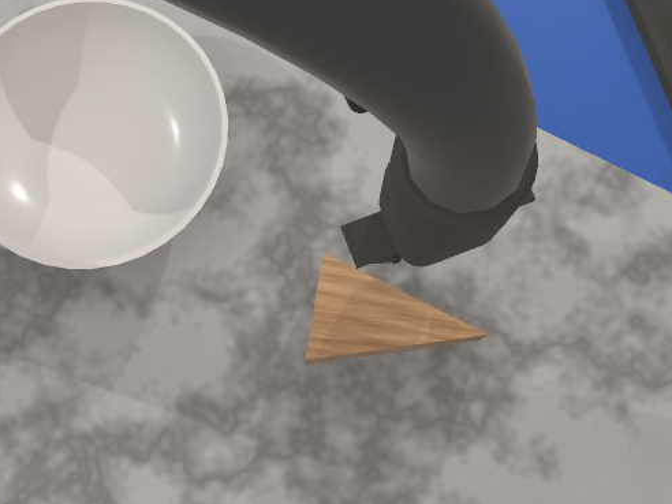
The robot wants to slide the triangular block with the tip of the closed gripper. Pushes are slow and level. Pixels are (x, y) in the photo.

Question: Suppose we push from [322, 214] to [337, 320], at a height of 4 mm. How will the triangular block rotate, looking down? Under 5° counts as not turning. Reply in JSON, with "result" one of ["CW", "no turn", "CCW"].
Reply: {"result": "CCW"}

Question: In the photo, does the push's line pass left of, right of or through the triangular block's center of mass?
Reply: Left of it

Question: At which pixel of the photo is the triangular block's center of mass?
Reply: [370, 318]
